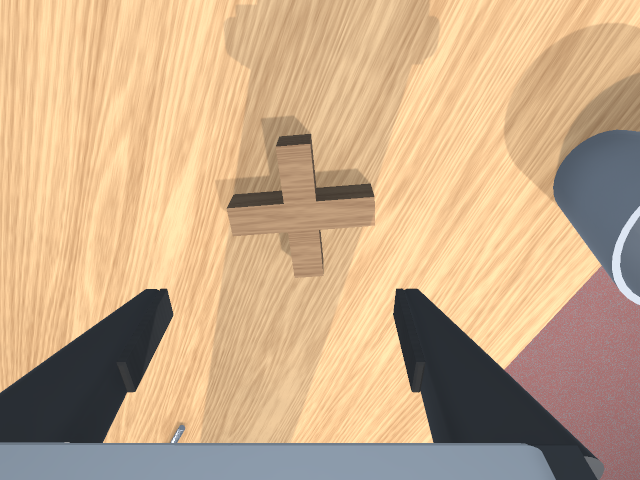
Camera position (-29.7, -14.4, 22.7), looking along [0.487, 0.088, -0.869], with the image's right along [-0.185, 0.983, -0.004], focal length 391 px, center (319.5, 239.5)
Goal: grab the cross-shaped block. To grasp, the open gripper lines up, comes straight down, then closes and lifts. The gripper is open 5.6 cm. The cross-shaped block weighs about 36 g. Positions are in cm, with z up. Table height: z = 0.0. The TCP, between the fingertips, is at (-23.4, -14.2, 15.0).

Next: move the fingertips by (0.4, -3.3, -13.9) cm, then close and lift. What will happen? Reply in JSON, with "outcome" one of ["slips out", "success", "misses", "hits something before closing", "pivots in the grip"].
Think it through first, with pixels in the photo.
Open fingertips: (194, 140) and (295, 140)
Their height above the table: 1.1 cm
Way in: a finger hits the cross-shaped block at (294, 144).
Answer: {"outcome": "hits something before closing"}

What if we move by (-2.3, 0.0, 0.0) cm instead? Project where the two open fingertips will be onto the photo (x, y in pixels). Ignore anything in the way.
(171, 219) and (423, 219)
